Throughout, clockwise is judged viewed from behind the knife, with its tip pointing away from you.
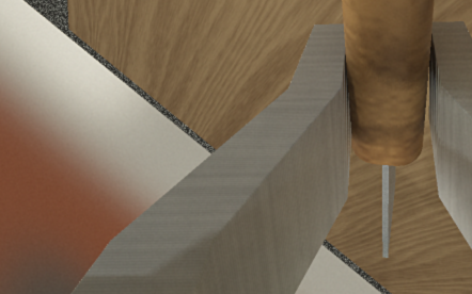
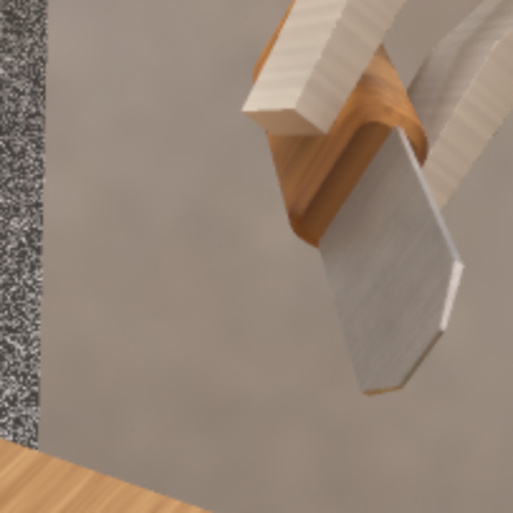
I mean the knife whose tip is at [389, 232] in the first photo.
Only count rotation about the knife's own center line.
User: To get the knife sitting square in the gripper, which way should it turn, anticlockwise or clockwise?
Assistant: Anticlockwise
